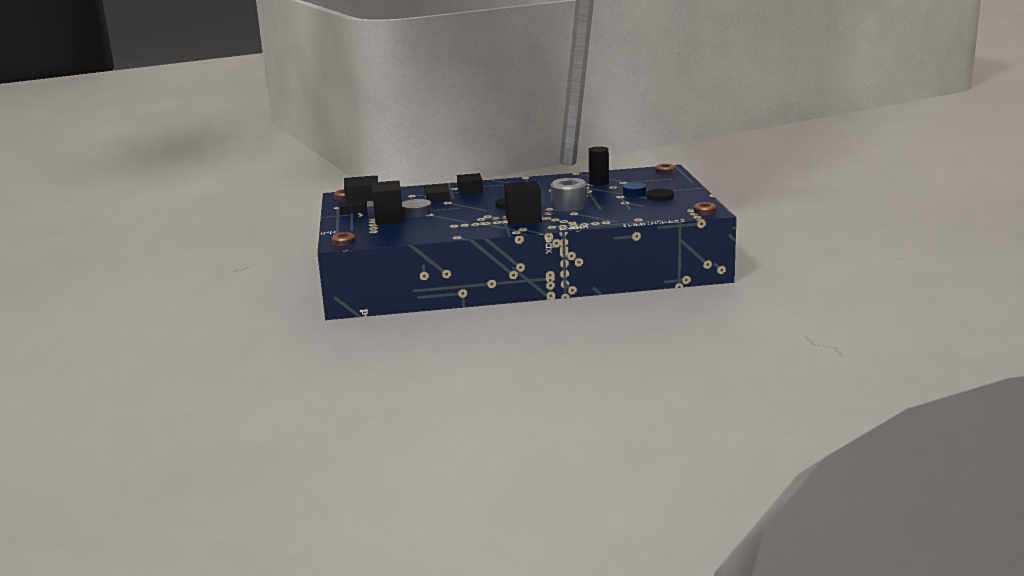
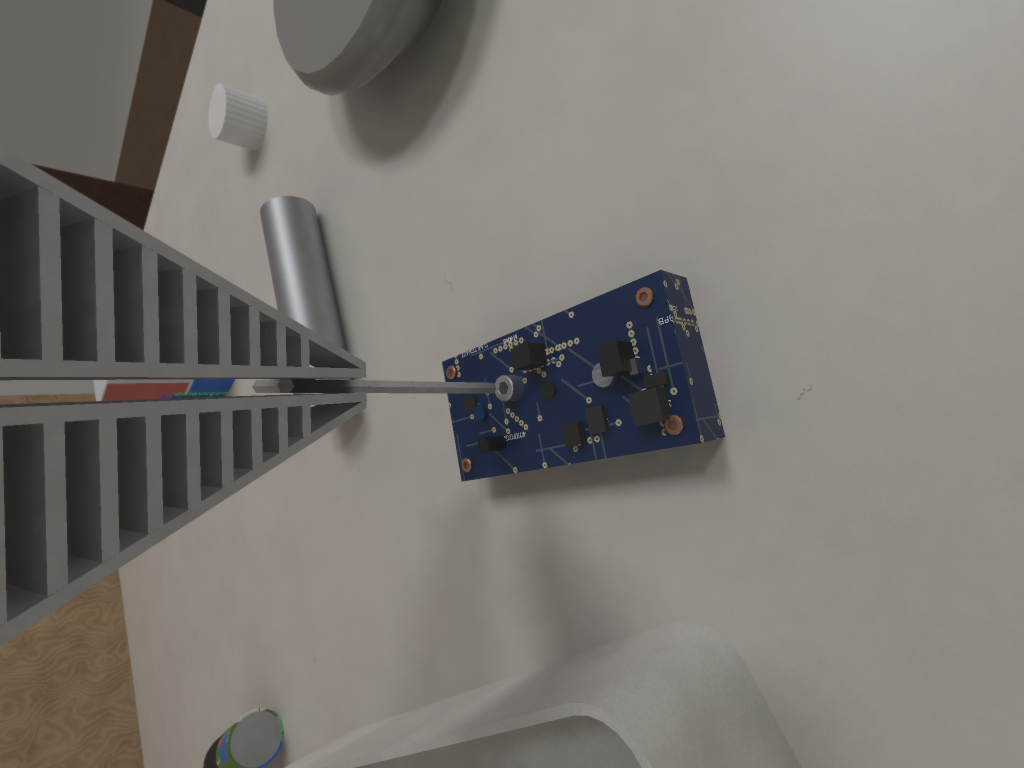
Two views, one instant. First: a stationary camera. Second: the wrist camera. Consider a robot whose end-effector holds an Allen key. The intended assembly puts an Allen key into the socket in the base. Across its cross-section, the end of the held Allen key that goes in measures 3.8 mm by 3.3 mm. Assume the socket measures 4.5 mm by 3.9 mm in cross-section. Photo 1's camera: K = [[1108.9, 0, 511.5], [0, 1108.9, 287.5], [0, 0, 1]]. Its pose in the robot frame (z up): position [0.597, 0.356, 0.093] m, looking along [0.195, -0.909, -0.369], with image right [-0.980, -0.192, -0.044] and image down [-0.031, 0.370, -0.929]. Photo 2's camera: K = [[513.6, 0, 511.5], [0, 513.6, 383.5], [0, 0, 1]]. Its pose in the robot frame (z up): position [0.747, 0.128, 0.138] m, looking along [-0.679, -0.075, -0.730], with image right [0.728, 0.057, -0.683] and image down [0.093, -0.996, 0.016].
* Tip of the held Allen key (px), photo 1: (567, 163)
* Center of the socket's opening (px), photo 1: (568, 182)
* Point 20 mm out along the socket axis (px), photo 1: (566, 95)
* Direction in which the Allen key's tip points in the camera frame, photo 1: [-0.08, 0.91, 0.41]
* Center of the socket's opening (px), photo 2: (502, 388)
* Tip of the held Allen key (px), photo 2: (492, 388)
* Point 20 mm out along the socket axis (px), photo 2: (454, 389)
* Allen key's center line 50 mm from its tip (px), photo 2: (332, 386)
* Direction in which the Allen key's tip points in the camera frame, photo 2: [0.77, 0.01, 0.64]
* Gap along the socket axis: 5 mm
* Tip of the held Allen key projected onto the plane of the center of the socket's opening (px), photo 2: (503, 387)
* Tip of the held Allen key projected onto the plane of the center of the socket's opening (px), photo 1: (568, 182)
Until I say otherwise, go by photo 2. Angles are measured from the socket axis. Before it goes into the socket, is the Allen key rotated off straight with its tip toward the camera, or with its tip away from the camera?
It's rotated with its tip toward the camera.
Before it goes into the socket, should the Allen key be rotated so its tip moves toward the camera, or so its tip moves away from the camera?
It should be rotated so its tip moves away from the camera.
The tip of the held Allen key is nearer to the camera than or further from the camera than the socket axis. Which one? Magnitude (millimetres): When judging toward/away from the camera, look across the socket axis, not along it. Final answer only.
0 mm
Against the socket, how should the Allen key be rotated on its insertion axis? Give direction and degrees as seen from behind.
Anticlockwise 13°
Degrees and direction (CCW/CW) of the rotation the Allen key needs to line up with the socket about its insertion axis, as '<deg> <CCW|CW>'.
13 CCW
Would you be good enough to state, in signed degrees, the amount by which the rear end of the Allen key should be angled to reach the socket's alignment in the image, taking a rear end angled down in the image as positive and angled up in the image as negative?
+2°
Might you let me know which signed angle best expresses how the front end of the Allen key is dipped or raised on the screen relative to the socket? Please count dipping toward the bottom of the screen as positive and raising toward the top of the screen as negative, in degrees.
+2°
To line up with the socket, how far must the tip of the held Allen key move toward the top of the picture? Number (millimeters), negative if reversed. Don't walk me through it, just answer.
0
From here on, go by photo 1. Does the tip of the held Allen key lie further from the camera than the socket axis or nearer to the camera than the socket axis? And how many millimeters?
0 mm
